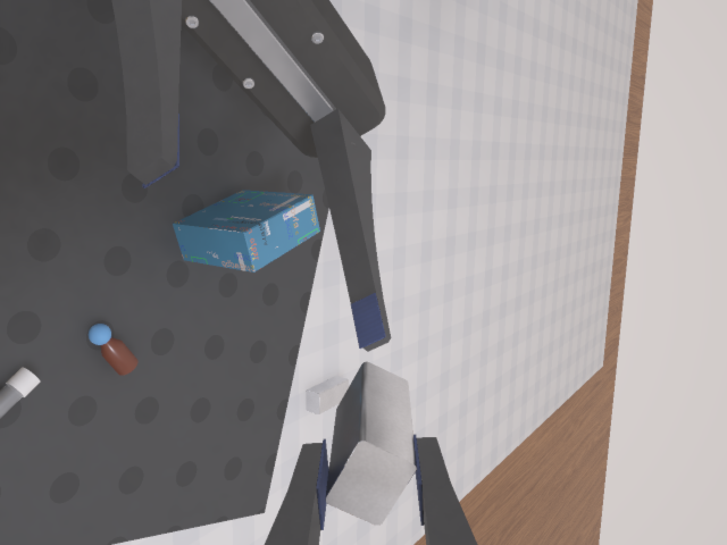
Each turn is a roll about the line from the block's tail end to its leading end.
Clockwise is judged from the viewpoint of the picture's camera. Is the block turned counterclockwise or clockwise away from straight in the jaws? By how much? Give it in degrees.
Clockwise, 31°
